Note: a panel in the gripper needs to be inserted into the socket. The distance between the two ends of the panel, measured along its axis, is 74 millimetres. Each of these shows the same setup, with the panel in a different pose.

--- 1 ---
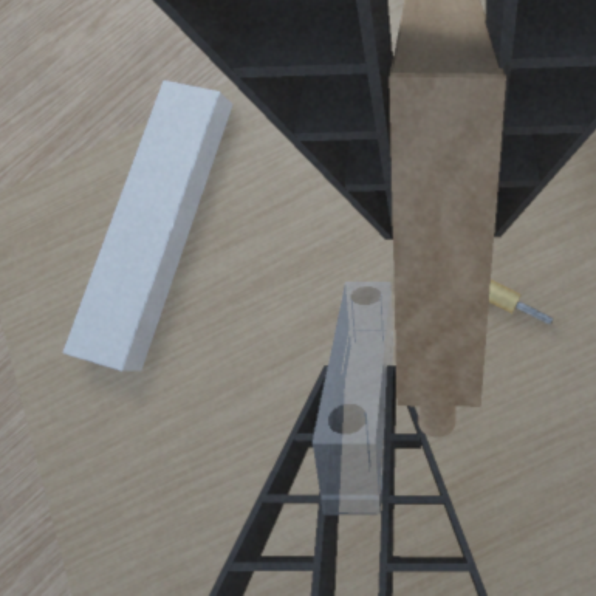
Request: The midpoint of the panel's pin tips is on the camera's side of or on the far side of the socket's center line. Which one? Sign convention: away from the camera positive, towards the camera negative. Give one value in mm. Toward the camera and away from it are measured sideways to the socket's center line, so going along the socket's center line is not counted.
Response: -3.0
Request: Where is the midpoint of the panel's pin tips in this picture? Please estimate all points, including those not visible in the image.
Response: (436, 354)
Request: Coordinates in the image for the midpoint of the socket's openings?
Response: (357, 349)
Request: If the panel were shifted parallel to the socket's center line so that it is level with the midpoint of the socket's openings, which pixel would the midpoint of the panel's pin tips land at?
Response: (436, 354)

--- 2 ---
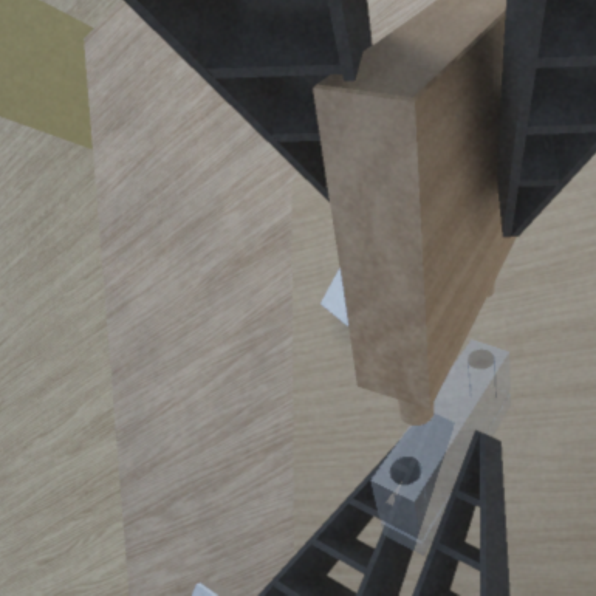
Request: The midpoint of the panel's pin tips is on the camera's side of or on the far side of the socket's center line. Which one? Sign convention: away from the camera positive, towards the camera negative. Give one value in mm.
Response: -5.6
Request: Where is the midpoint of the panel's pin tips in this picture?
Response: (451, 345)
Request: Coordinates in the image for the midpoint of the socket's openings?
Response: (446, 409)
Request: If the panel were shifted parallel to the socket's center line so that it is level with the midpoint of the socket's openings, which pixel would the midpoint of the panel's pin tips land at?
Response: (460, 426)

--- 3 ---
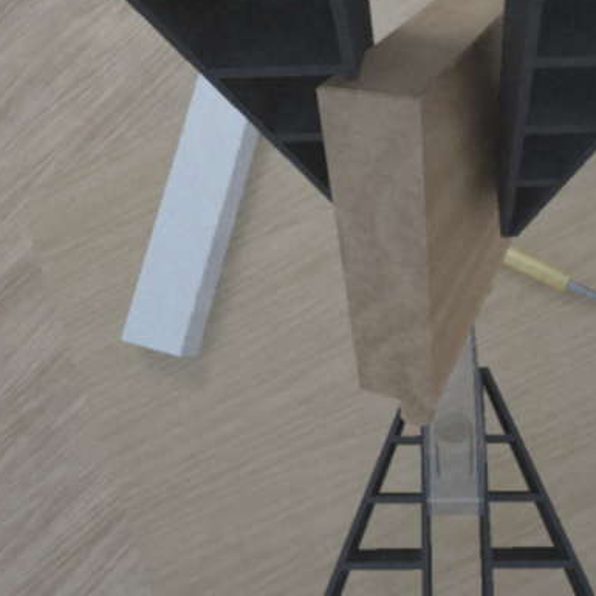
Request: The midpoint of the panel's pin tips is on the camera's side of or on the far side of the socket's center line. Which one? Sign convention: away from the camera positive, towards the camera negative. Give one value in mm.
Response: -0.1
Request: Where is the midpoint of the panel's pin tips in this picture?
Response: (451, 345)
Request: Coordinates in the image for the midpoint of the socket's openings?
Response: (451, 354)
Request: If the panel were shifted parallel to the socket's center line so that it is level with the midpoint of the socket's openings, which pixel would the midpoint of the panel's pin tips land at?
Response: (451, 354)

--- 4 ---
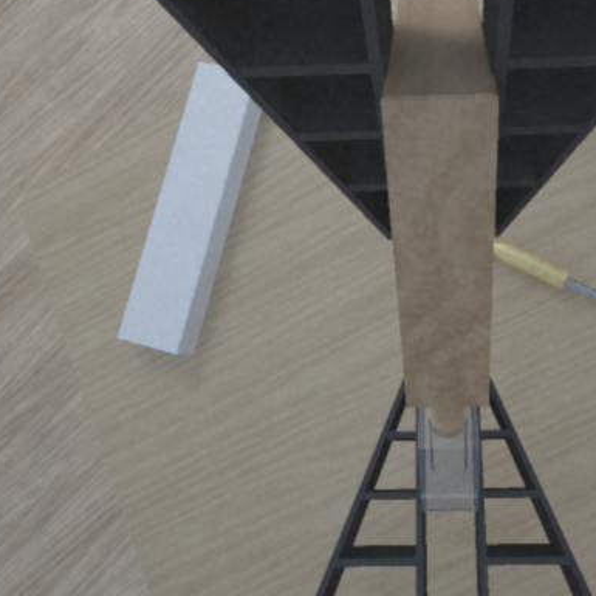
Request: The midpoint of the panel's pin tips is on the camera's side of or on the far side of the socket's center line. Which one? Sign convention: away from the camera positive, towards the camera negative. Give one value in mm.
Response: 0.0
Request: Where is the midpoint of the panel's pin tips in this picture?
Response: (446, 345)
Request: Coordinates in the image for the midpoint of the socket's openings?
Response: (446, 349)
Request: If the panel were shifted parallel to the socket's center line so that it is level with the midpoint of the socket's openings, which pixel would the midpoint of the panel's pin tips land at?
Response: (446, 349)

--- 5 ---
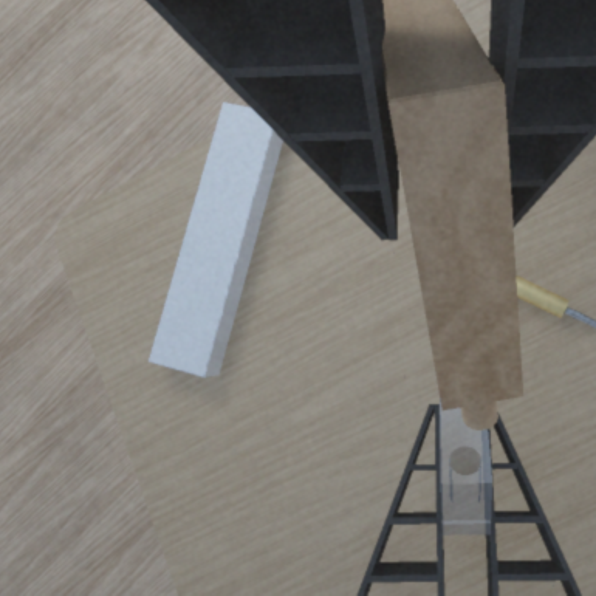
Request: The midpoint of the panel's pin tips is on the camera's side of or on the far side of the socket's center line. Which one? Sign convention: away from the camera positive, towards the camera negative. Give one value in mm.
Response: -9.7
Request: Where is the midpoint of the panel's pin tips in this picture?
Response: (464, 346)
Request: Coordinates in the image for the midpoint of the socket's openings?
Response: (461, 393)
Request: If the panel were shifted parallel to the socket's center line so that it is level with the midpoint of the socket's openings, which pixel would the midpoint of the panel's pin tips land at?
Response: (464, 424)

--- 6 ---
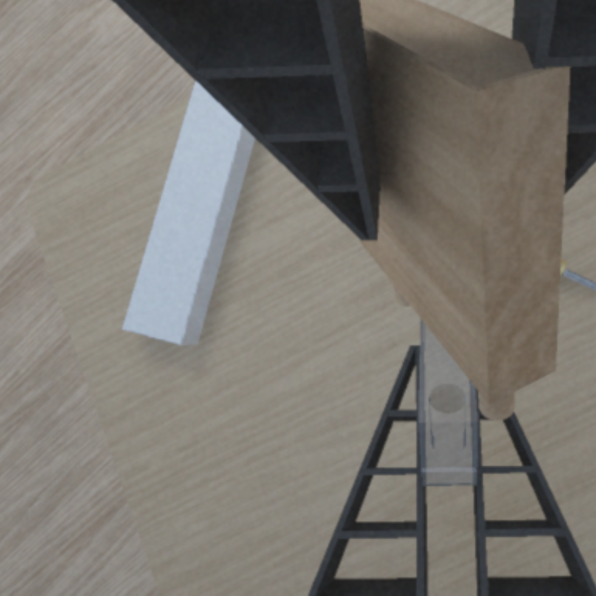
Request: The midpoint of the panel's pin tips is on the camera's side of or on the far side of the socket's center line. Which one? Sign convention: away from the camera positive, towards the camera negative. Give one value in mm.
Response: -6.4
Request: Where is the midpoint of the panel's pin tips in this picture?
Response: (448, 347)
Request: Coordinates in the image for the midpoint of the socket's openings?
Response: (445, 330)
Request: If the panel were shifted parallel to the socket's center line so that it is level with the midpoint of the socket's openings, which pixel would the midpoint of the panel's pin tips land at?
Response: (448, 350)

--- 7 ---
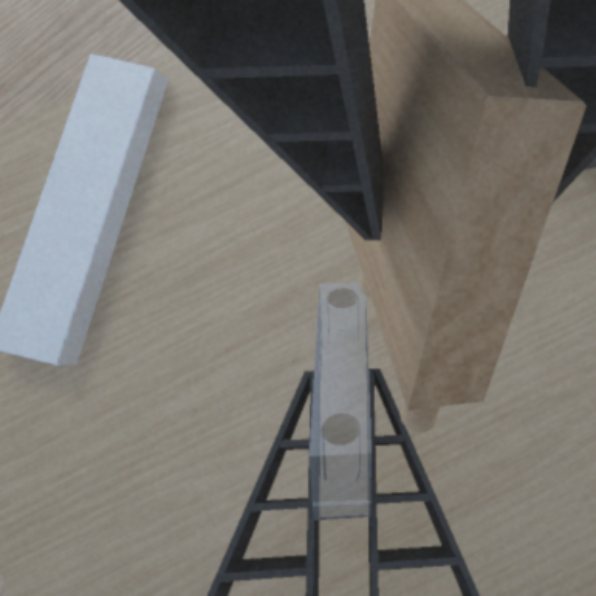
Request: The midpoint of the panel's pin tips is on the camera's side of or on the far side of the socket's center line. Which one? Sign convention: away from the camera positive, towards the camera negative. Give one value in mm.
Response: -1.0
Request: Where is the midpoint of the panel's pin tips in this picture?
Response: (393, 347)
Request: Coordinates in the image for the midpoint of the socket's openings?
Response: (341, 355)
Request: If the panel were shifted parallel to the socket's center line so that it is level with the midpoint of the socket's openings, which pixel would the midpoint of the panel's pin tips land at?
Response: (392, 358)

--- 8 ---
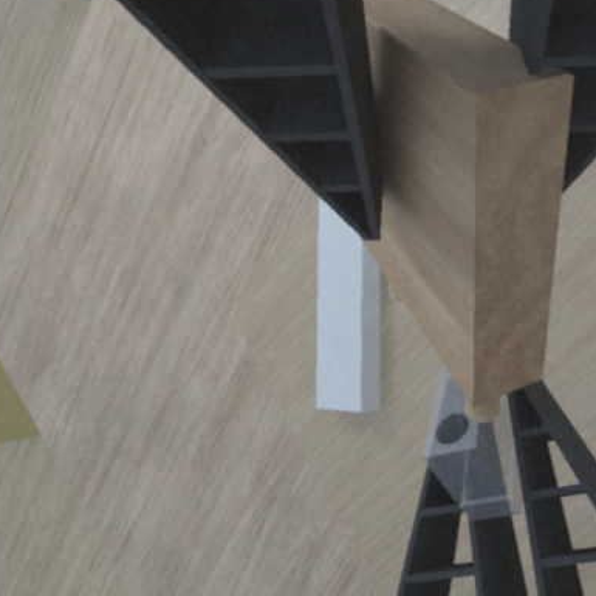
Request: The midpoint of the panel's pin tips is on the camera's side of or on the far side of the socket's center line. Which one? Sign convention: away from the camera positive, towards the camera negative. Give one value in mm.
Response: -0.4
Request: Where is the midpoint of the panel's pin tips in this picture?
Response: (439, 346)
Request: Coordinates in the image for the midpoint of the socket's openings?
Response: (463, 358)
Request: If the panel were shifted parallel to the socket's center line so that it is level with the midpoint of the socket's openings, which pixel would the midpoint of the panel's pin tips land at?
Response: (452, 366)
